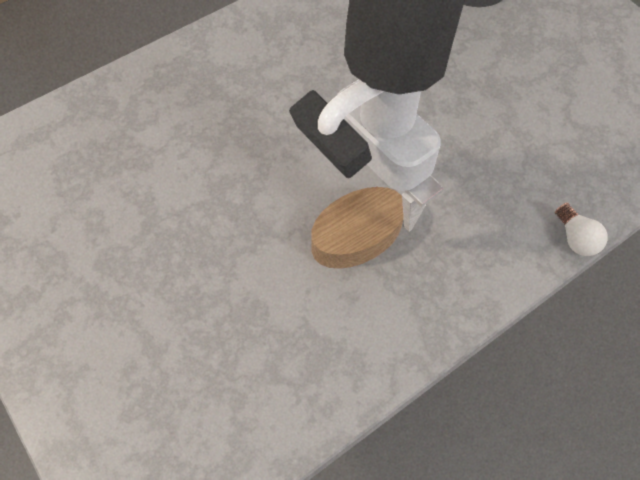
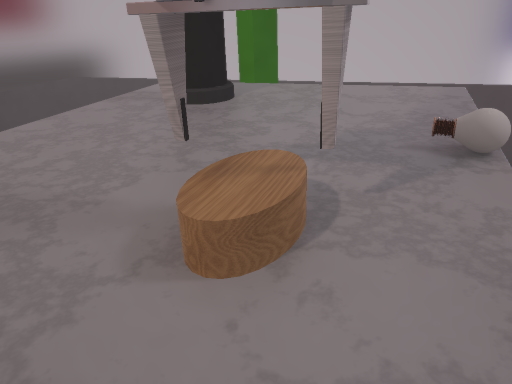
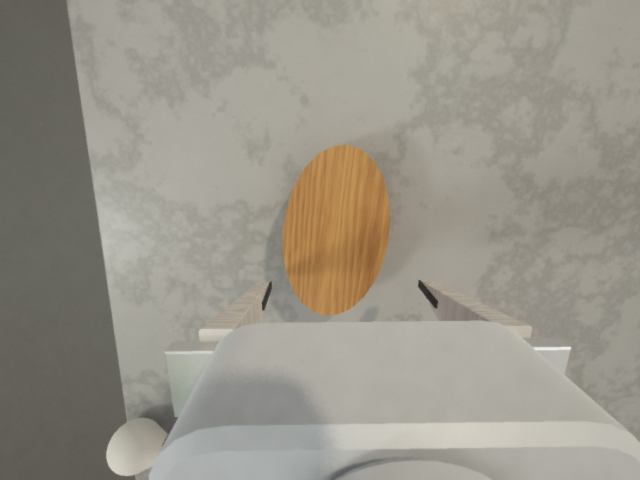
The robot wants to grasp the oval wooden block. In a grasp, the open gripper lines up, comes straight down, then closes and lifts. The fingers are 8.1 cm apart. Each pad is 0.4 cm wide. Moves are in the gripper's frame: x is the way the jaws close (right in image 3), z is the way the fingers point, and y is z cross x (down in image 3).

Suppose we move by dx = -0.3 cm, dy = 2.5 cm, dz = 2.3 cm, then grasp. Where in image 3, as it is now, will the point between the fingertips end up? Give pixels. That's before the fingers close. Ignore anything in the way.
(337, 305)

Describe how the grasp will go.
A finger catches its edge, and pushes it aside.

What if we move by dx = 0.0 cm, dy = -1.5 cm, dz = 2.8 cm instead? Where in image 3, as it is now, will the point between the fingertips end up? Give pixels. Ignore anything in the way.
(341, 244)

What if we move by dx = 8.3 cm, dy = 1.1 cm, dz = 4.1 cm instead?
(458, 274)

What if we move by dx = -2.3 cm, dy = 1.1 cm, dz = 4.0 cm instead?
(306, 275)

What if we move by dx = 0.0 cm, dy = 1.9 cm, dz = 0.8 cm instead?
(343, 308)

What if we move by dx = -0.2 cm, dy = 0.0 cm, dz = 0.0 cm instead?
(341, 284)

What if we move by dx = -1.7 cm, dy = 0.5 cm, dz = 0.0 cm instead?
(315, 292)

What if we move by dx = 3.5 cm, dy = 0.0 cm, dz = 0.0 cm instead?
(408, 283)
